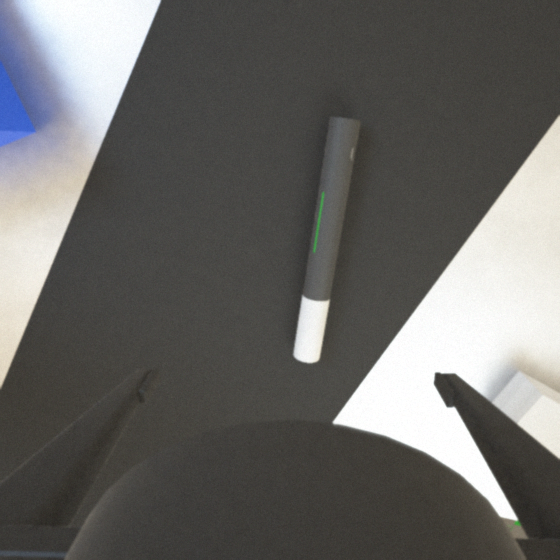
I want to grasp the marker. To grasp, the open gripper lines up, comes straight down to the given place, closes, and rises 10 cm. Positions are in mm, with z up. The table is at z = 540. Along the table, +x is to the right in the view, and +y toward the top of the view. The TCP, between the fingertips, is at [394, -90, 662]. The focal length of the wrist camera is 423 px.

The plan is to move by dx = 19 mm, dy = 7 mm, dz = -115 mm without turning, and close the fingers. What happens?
It's held firmly, and lifts cleanly.
